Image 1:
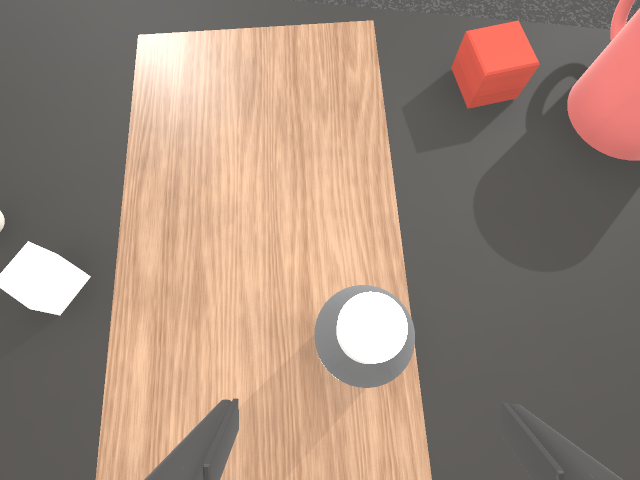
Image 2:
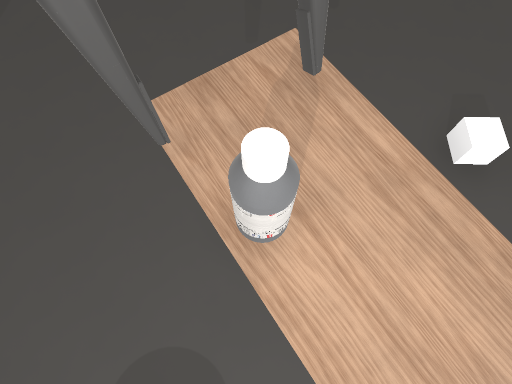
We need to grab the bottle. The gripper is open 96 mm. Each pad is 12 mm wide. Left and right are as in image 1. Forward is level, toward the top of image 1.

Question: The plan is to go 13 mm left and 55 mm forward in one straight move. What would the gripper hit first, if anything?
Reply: Nothing
